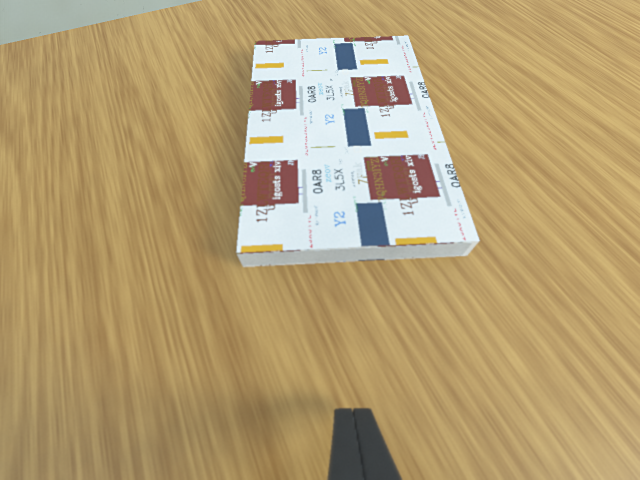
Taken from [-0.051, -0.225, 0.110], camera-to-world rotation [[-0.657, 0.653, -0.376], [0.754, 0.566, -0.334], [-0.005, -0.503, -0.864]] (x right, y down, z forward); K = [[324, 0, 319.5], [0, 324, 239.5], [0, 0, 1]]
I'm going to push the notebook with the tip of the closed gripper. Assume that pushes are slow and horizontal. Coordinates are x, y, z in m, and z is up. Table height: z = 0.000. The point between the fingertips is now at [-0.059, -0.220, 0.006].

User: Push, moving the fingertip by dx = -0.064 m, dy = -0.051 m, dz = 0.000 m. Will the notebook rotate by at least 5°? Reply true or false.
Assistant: false

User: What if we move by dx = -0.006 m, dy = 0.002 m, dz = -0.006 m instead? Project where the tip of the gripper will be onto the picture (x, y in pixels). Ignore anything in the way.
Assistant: [367, 403]

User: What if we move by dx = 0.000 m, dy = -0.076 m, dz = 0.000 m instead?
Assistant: [185, 255]
